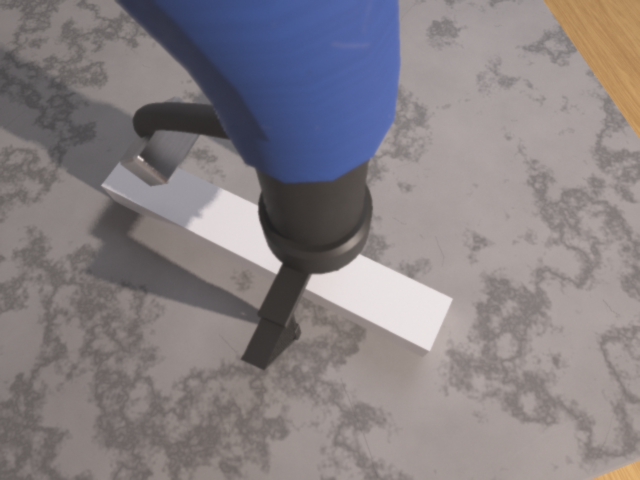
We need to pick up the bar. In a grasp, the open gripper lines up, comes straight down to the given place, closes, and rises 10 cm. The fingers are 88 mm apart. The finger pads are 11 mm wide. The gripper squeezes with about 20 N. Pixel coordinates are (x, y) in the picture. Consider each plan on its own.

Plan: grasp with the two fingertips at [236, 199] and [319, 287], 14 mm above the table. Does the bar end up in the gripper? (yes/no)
no

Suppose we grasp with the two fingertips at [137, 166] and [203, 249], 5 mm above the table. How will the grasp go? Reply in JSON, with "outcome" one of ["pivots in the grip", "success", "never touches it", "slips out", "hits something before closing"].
{"outcome": "hits something before closing"}

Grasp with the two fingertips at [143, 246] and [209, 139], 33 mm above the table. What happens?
The fingers miss it, and close on air.

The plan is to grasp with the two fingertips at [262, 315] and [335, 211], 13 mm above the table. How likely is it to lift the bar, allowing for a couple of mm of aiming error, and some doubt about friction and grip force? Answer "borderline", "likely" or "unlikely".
likely
